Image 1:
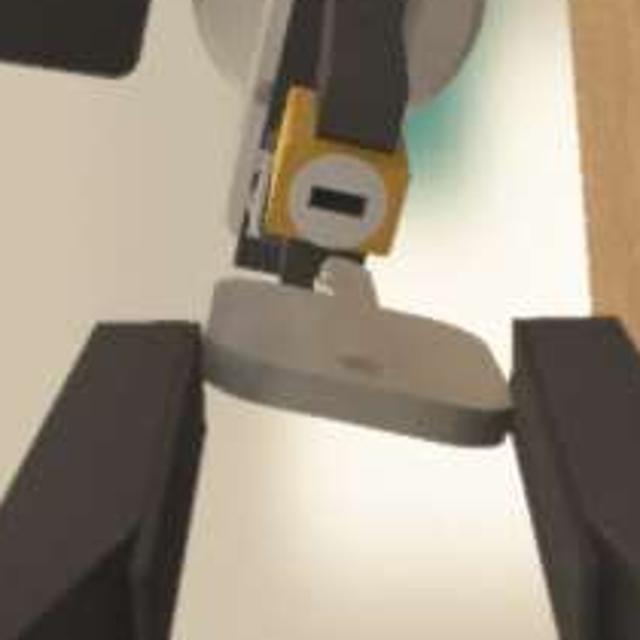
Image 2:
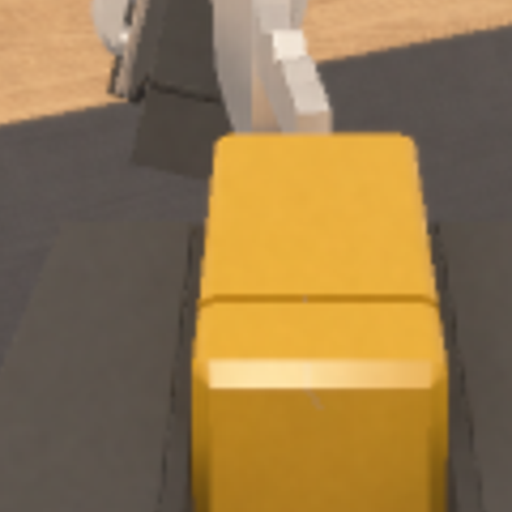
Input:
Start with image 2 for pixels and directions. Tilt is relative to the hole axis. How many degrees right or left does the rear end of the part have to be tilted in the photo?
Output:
10° right.
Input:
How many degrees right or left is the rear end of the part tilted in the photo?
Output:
10° left.
